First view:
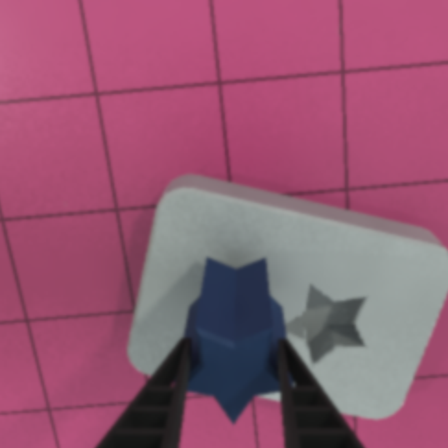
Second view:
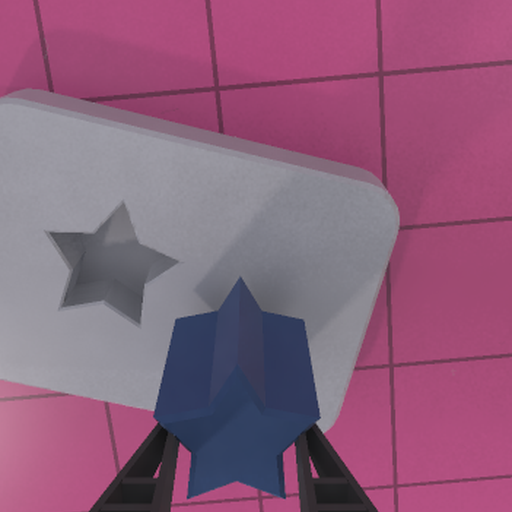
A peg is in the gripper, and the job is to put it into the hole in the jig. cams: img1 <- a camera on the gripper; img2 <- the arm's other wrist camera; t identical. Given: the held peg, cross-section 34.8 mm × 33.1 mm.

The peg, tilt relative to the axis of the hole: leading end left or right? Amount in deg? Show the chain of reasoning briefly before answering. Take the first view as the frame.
Leading end at (236,291)
30 mm back along its center line: (234,339)
If it were straight, that would be at (234,339)
The difference has a component of 0.0 px left
At about 3.18 px/mm, that's 0.0 / 3.18 = 0.0 mm
Its back end leans asin(0.0 / 30) = 0° that way
Answer: 0°

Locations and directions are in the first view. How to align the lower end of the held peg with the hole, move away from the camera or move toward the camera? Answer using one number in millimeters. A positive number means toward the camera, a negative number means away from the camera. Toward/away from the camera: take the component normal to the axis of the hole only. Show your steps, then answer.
The first view: leading end at (236,291), hole at (326,325)
The second view: leading end at (239,335), hole at (110,267)
Let g be the gap along the axis, d the offset away from the first view's camera, and s the offset to the right in the first view
s ≈ -32.4 mm
In the first view it looks -19.7 mm out along the axis: 0.56 g + 0.82 d + 0.12 s = -19.7
In the second view it looks 1.5 mm out along the axis: 0.42 g - 0.73 d + 0.54 s = 1.5
Solving: g = 5.4 mm, d = -22.9 mm
Answer: -22.9

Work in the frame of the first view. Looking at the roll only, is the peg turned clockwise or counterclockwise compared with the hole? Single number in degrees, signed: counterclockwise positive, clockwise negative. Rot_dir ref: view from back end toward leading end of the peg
13
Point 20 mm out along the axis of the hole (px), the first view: (335,357)
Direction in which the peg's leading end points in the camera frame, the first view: [-0.02, -0.29, 0.96]
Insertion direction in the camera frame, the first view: [-0.02, -0.29, 0.96]
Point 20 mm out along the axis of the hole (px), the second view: (94,298)
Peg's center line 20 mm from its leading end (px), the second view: (238,374)
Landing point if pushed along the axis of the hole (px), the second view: (240,326)
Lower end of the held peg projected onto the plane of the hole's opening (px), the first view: (236,284)

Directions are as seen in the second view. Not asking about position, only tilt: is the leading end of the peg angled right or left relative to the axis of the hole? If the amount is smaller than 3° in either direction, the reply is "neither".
neither
